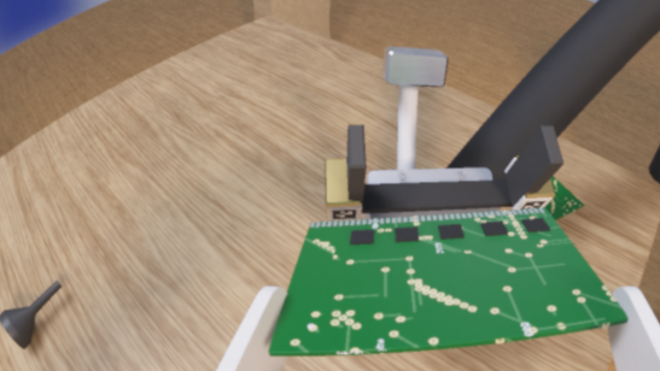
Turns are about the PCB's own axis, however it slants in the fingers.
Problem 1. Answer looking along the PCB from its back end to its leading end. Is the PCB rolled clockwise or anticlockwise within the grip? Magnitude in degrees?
1° anticlockwise
